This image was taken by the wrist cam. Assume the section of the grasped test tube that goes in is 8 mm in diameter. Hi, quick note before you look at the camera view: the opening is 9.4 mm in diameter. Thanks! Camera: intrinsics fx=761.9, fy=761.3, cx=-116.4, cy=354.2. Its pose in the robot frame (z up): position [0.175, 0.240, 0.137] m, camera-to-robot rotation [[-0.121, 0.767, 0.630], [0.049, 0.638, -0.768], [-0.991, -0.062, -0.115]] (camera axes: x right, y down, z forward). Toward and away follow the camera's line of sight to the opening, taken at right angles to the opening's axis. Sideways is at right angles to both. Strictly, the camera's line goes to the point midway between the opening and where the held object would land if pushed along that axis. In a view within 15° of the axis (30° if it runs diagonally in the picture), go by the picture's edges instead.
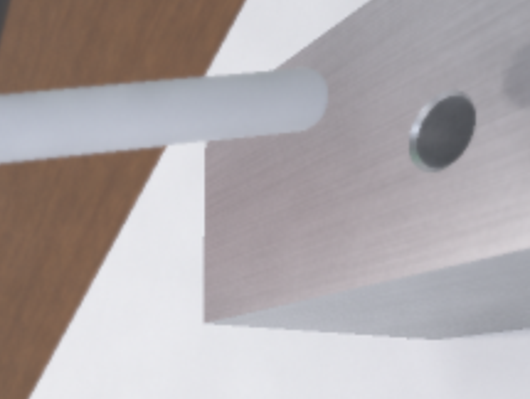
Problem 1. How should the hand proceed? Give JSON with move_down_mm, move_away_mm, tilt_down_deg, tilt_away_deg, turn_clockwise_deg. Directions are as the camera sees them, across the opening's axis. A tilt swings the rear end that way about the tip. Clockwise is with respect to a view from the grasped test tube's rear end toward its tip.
{"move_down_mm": 2.3, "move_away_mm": -1.8, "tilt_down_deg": -10, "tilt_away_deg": 7, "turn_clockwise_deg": 0}
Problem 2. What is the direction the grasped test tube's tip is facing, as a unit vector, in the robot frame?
[-0.12, -0.17, -0.98]
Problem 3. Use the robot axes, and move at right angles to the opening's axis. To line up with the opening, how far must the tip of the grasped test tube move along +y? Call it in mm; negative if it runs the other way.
2
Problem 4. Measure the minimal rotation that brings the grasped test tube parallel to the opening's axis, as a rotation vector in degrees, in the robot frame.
[10, -7, 0]
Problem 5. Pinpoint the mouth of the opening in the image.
(440, 131)
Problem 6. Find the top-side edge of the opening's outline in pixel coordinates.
(453, 95)
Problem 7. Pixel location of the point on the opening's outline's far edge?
(415, 128)
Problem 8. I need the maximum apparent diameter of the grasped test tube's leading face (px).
58 px
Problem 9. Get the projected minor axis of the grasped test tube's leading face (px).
39 px
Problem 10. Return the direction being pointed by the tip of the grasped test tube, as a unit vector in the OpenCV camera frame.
[0.98, -0.14, 0.17]
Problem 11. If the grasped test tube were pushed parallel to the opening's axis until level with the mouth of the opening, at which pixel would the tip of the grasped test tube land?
(436, 113)
